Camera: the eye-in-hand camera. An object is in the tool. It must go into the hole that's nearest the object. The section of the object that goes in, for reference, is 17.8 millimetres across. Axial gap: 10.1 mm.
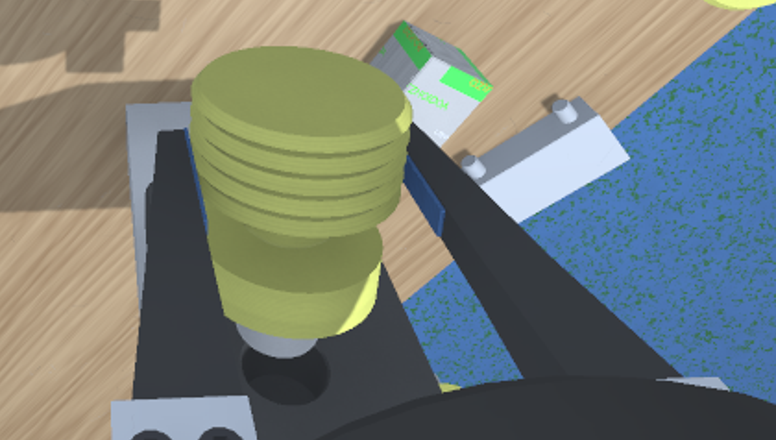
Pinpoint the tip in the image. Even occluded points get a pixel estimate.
(276, 327)
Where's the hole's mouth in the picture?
(284, 365)
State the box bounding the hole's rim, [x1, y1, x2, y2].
[241, 330, 327, 403]
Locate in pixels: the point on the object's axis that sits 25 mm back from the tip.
(285, 232)
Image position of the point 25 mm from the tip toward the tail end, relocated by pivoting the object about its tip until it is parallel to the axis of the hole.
(284, 241)
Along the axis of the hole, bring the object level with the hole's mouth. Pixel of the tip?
(273, 359)
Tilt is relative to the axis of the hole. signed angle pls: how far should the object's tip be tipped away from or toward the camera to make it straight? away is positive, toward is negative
+6°
